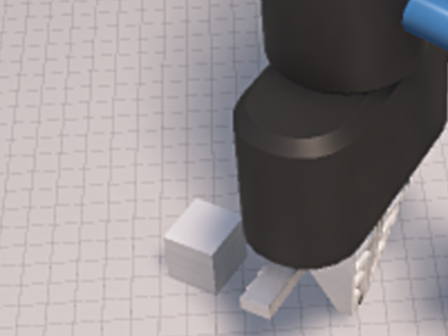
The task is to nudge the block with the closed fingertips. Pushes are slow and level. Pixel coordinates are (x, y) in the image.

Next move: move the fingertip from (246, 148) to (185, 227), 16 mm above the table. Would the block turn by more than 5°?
Yes
